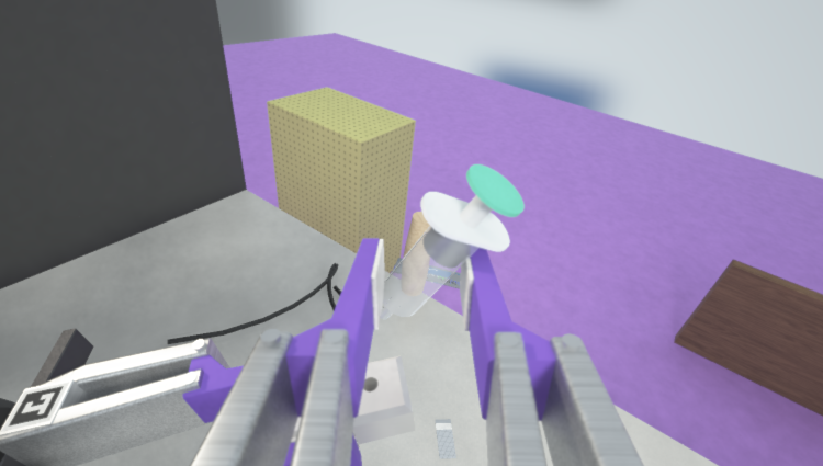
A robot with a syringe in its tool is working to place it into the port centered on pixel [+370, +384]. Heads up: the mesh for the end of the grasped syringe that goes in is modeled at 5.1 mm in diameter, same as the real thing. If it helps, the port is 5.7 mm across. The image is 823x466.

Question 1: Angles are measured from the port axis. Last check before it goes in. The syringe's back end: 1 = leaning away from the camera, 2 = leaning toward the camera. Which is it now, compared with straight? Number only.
2
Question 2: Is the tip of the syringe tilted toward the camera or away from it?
away
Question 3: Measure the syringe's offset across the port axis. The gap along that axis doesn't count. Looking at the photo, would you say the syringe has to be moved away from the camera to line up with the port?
No
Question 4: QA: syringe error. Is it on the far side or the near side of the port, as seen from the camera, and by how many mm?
Far side, 27.2 mm
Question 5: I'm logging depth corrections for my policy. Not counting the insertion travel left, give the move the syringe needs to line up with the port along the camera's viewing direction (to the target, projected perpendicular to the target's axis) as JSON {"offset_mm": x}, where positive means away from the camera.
{"offset_mm": -27.2}
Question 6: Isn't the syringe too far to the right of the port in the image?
Yes
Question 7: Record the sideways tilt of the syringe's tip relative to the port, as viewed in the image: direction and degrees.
Left, 32°
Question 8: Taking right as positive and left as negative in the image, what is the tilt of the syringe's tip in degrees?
-32°
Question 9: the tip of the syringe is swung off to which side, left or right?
left
